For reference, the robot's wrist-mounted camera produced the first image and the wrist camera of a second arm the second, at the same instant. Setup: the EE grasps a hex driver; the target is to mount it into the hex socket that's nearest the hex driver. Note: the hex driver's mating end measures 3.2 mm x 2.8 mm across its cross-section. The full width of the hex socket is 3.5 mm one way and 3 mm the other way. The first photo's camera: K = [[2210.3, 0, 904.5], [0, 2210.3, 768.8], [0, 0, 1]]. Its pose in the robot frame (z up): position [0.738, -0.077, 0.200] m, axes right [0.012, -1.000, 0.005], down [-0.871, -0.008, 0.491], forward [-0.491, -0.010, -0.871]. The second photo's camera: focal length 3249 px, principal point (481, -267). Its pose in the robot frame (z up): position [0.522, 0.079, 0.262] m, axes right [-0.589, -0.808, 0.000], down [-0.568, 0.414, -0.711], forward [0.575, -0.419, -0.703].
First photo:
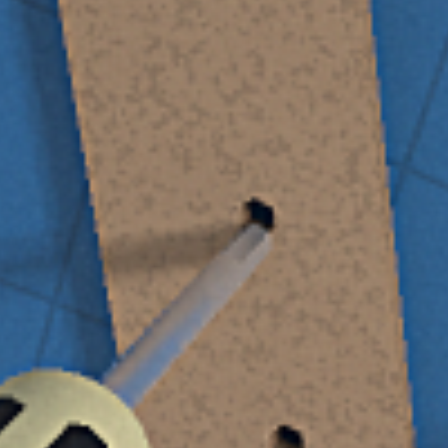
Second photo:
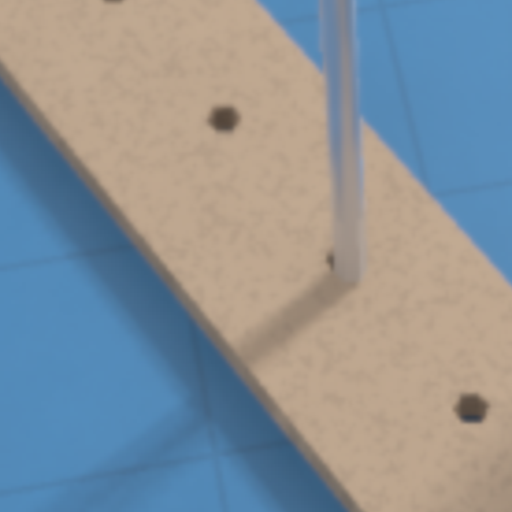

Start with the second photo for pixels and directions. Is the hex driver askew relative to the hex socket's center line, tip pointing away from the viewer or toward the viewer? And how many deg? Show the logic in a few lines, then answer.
Tip at (351, 271)
30 mm back along its center line: (341, 75)
If it were straight, that would be at (342, 73)
The difference has a component of 1.8 px toward the viewer
At about 8.6 px/mm, that's 1.8 / 8.6 = 0.2 mm
Its rear end leans asin(0.2 / 30) = 0° that way
So: 0°
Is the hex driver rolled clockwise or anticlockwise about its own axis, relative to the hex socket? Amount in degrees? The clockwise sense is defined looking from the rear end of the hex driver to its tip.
Hard to tell from this view: somewhere between 9° clockwise and 23° anticlockwise. I'd look again from closer, or from another side.
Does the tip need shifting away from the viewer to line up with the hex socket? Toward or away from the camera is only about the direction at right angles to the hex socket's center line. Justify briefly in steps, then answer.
The second photo: tip at (351, 271), hex socket at (342, 257)
The first photo: tip at (255, 239), hex socket at (256, 217)
Let g be the gap along the axis, d the offset away from the second photo's camera, and s the offset to the right in the second photo
s ≈ 0.8 mm
In the second photo it looks -1.3 mm out along the axis: 0.59 g + 0.81 d = -1.3
In the first photo it looks 1.5 mm out along the axis: 0.37 g - 0.9 d - 0.22 s = 1.5
Solving: g = 0.2 mm, d = -1.8 mm
So: yes
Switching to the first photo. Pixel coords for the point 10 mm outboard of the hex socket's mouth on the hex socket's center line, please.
(226, 250)
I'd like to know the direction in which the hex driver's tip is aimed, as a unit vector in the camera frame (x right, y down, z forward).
[0.00, -0.49, 0.87]
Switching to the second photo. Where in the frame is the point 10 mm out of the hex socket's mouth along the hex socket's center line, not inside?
(339, 195)
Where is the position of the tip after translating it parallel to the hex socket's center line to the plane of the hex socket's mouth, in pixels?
(351, 272)
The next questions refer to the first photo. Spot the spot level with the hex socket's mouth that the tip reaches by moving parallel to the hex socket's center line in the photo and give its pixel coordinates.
(255, 239)
